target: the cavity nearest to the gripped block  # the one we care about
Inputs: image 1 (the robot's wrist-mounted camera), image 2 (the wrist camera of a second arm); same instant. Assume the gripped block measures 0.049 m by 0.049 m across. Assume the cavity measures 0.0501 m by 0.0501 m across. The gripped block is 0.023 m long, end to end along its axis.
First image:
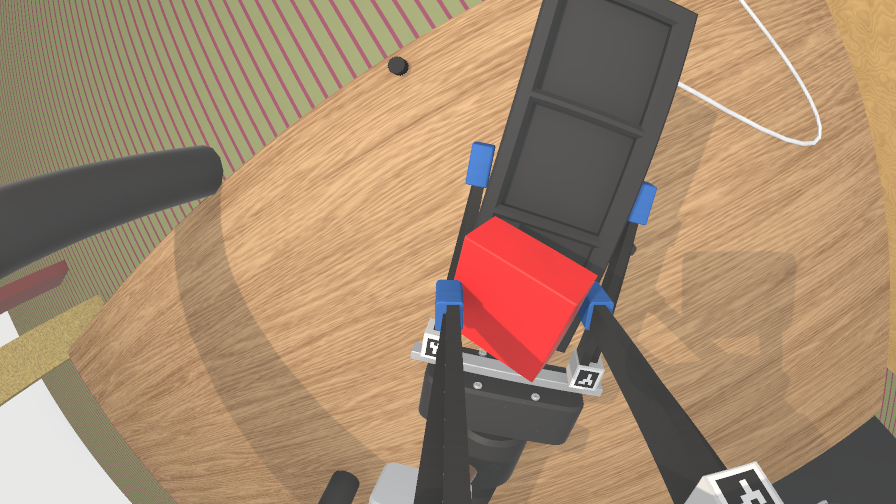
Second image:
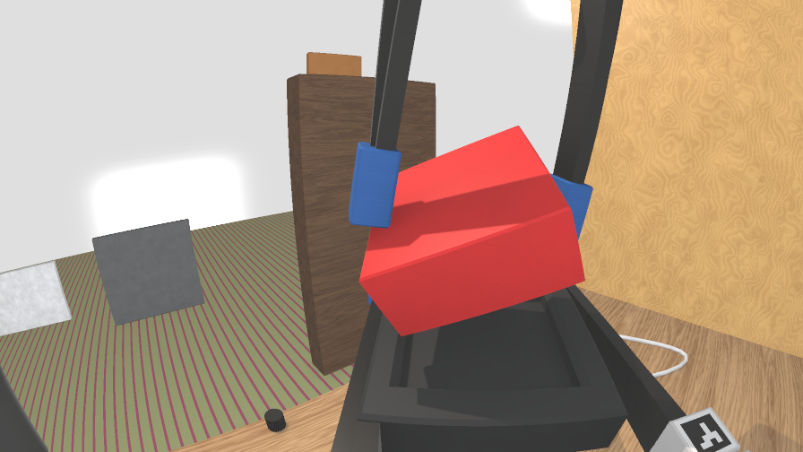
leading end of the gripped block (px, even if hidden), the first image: [527, 287]
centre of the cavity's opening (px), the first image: [529, 278]
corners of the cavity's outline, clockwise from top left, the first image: [496, 217], [594, 249], [556, 331], [467, 304]
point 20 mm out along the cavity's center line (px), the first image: [529, 298]
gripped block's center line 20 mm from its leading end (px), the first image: [504, 311]
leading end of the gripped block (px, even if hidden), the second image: [481, 251]
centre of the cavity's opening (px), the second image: [485, 326]
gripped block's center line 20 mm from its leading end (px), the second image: [456, 197]
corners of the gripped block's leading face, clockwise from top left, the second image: [411, 230], [536, 184], [582, 281], [404, 335]
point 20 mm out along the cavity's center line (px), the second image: [493, 271]
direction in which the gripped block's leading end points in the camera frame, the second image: [0.44, 0.75, 0.49]
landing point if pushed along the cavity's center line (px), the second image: [473, 314]
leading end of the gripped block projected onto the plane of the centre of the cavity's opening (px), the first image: [527, 265]
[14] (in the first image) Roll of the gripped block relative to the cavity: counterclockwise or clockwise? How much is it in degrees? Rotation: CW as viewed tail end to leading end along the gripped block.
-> clockwise, 1 deg
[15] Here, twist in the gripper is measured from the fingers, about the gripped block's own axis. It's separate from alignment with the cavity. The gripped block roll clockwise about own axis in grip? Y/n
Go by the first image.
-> yes
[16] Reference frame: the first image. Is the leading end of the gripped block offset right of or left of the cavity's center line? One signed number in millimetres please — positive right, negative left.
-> -0.8
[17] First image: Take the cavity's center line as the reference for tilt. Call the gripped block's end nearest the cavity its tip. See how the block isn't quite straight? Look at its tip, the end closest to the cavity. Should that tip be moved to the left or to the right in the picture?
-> Left
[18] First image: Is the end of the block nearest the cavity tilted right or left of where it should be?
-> right
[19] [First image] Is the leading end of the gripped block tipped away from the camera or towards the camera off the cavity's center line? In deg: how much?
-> towards, 3 deg
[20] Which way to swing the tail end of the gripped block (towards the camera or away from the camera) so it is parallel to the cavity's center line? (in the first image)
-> towards
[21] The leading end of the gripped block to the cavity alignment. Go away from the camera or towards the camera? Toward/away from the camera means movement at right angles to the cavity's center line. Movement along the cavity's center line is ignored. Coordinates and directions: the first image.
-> away
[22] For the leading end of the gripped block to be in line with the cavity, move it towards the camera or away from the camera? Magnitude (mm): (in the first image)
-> away, 7.3 mm
